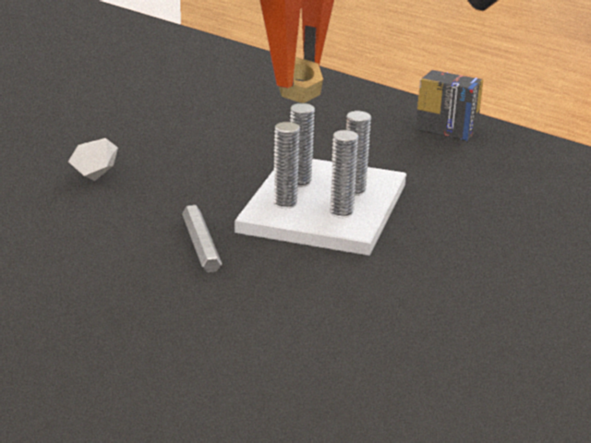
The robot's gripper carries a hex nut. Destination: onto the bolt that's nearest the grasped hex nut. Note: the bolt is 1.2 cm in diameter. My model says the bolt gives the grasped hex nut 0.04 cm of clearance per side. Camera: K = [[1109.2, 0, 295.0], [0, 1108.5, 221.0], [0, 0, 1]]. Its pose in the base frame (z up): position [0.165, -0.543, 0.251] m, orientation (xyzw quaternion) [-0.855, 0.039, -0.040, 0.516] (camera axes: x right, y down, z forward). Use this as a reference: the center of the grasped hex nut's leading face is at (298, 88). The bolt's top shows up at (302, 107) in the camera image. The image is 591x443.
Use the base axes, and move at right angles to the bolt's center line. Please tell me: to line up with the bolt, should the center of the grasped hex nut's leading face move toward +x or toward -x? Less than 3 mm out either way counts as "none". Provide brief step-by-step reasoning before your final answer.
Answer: Move to the right ≈ 2.3 mm, along [0.99, -0.12, 0.00]
Move further from the camera ≈ -1.2 mm, along [0.12, 0.99, 0.00]
x: 2.3 × 0.99 + -1.2 × 0.12 = 2.1 mm
=> none
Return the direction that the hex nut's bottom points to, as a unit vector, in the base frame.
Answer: [-0.06, 0.37, -0.93]
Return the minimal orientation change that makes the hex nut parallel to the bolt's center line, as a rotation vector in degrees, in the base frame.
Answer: [-22, -3, 0]
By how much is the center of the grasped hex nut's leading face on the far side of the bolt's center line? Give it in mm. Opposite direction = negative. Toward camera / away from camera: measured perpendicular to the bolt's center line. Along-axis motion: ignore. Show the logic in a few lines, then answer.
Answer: Bottom at (298, 88), bolt at (302, 107)
Gap along the axis ≈ 9.6 mm
Pushed straight on, it lands at (297, 106)
Its miss has a component of 0.9 px further from the camera
Scale that way ≈ 0.76 px/mm
Offset = 0.9 / 0.76 = 1.2 mm
=> +1.2
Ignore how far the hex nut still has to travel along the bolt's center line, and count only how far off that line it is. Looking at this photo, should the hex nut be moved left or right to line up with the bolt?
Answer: It should be moved right.
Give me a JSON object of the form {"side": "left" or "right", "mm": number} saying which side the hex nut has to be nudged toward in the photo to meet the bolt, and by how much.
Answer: {"side": "right", "mm": 2.3}
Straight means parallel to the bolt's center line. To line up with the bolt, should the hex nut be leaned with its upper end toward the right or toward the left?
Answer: Its upper end should be leaned toward the left.
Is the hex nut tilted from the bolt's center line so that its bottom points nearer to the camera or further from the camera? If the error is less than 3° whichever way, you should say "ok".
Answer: further
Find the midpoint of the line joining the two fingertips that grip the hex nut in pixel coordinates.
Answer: (298, 78)
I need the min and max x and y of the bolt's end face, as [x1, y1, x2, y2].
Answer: [291, 103, 314, 112]
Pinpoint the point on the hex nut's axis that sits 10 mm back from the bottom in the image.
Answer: (301, 72)
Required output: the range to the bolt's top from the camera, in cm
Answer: 54.6 cm
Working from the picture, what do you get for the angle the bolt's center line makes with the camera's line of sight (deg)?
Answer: 68°
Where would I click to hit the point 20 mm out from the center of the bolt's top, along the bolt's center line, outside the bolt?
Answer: (303, 68)
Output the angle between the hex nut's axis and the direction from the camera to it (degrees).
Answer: 48°
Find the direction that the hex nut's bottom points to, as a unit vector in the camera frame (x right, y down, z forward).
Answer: [-0.12, 0.65, 0.75]
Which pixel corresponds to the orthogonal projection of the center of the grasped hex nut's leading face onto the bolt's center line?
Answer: (303, 89)
